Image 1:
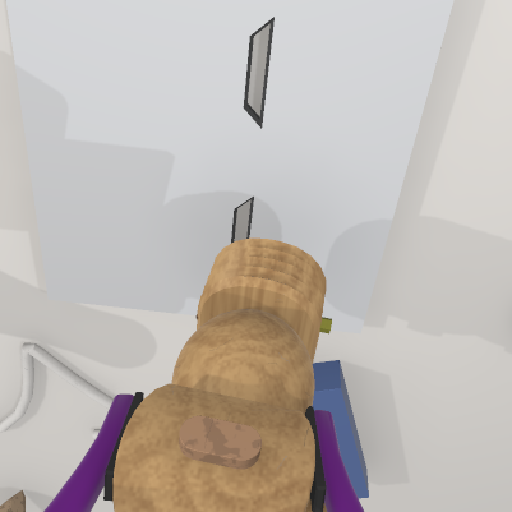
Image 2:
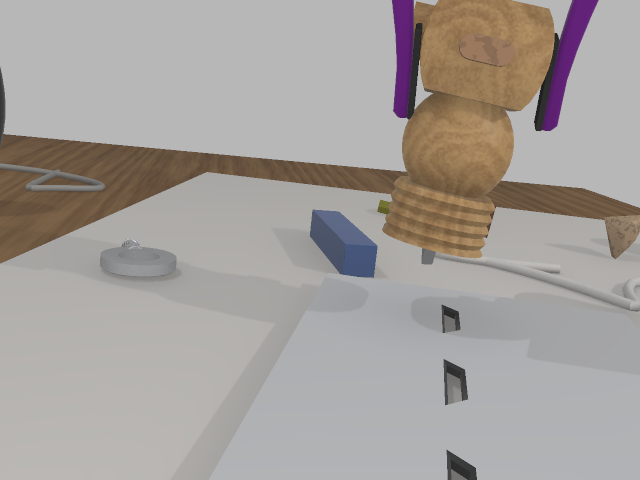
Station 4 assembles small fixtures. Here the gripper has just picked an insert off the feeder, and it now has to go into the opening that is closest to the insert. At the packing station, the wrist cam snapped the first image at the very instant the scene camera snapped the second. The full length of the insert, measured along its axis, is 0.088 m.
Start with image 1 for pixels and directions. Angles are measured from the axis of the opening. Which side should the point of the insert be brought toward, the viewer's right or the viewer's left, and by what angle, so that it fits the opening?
The viewer's left, 7°
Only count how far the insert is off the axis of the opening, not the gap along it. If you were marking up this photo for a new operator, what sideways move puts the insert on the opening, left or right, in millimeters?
Left, 11.3 mm
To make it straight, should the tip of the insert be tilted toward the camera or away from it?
The tip should be tilted 2° away from the camera.
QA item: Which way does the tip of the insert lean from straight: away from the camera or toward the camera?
The tip leans 2° toward the camera.
